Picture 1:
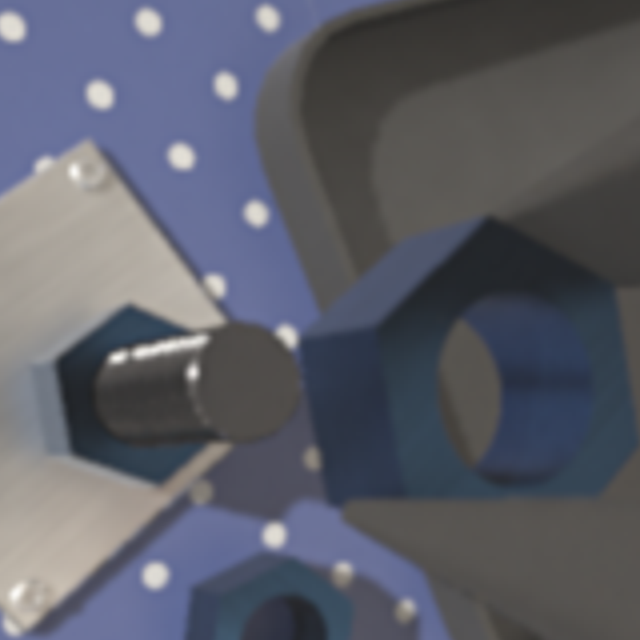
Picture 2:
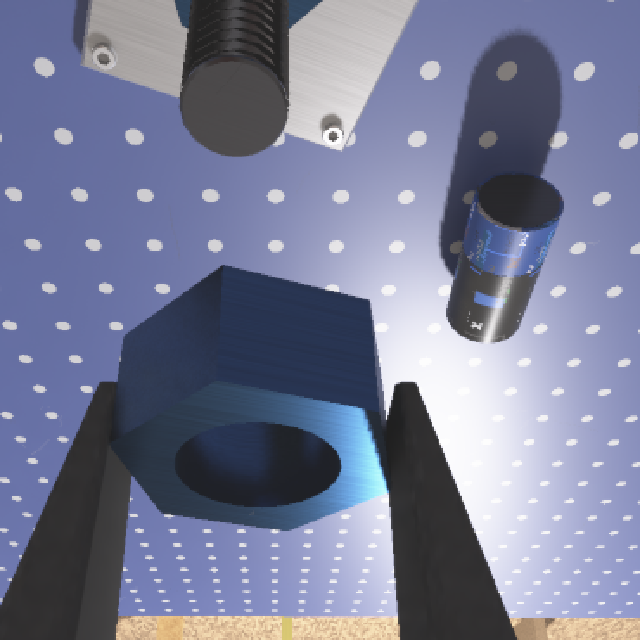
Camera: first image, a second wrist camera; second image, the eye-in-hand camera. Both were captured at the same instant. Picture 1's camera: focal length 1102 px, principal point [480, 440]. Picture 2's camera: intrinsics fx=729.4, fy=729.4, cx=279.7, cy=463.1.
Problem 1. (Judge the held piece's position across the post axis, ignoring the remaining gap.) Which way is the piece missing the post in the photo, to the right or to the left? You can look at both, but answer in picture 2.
It's missing it to the right.
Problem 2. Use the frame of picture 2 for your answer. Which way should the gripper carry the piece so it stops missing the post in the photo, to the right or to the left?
It should carry it to the left.
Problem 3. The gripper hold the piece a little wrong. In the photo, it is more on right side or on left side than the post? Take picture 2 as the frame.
Right side
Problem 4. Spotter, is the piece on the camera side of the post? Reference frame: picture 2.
Yes
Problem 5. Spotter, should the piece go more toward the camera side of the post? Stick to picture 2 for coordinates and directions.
No
